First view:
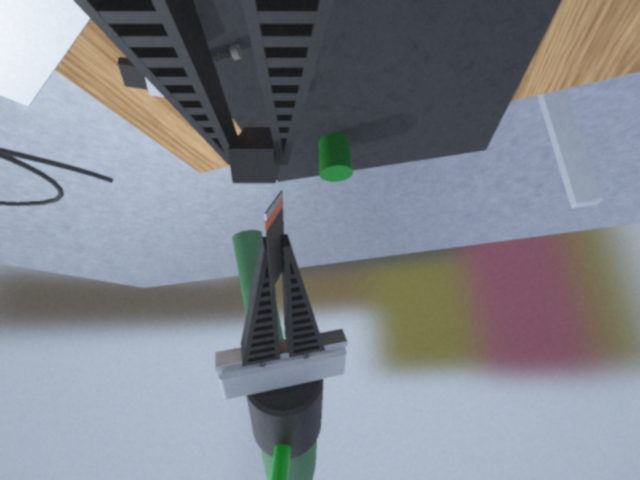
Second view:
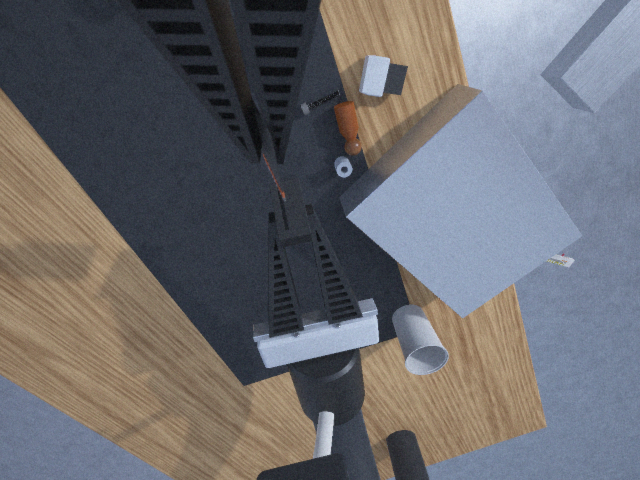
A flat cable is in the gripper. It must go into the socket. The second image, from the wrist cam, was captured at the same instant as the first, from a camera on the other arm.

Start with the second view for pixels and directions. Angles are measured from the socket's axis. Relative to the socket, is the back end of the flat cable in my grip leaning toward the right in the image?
Yes

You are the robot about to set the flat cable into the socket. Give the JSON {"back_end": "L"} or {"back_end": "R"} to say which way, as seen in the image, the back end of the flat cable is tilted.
{"back_end": "R"}

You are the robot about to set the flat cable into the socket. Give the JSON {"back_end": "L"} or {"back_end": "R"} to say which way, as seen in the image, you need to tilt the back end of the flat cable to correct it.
{"back_end": "L"}

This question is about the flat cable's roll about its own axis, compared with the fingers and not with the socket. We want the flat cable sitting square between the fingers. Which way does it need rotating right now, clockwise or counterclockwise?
It needs rotating clockwise, by 27°.

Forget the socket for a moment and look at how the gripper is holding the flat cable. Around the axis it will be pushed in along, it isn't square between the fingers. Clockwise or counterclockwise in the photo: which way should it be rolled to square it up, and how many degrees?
clockwise, 27 degrees

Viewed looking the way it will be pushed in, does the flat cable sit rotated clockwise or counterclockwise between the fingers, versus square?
counterclockwise

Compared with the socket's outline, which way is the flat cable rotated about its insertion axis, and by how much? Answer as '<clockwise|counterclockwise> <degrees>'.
counterclockwise 13

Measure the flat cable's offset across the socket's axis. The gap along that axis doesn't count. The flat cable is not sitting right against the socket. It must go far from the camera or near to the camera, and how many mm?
Near to the camera, by 7.3 mm.

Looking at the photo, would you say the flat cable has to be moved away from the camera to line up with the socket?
No

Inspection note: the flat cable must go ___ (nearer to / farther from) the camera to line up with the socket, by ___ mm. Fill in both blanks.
Nearer to, 7.3 mm

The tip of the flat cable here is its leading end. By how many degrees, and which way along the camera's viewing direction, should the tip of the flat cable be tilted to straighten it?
3° away from the camera
